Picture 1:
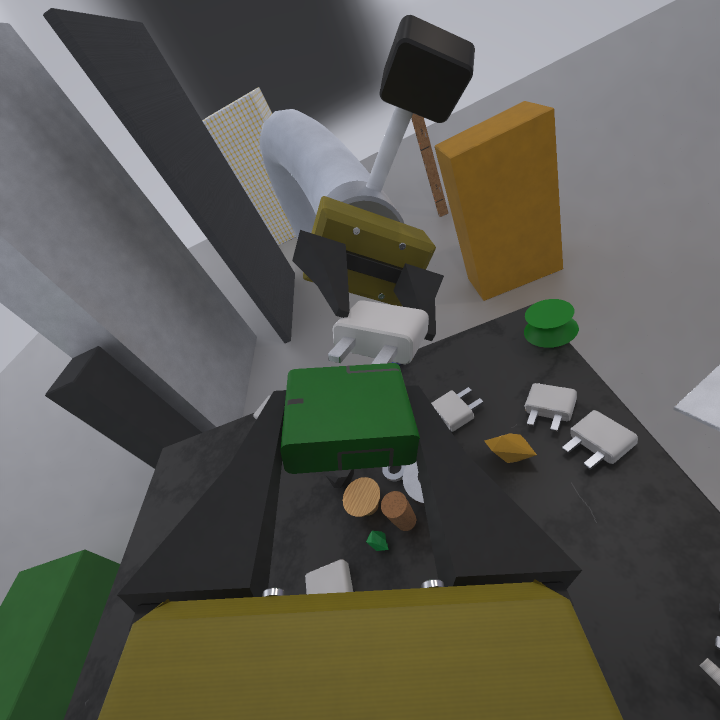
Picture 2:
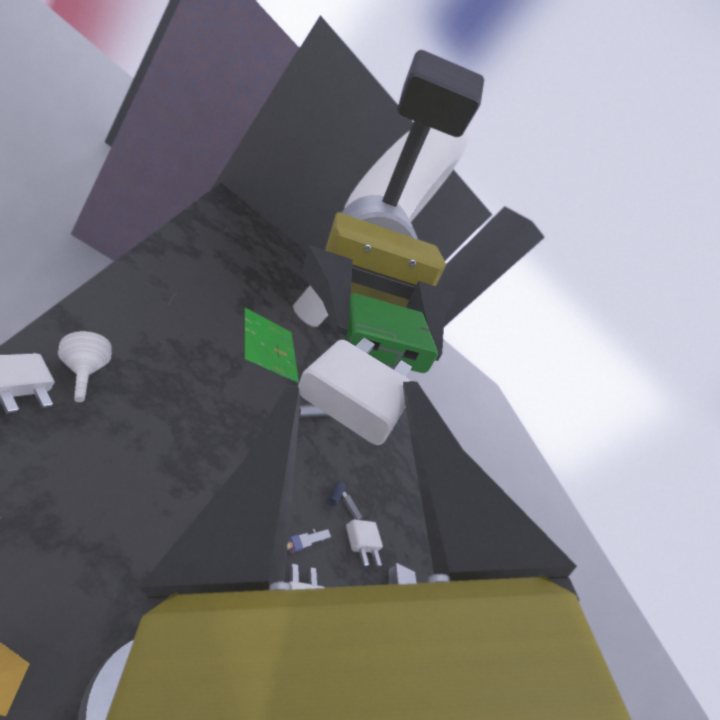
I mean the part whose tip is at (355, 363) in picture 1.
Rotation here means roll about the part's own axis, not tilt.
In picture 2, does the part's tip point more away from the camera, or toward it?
Away

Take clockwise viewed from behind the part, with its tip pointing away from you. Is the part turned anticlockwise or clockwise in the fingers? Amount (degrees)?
Clockwise, 23 degrees

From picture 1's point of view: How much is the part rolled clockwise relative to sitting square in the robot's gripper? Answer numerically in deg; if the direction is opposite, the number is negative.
-23
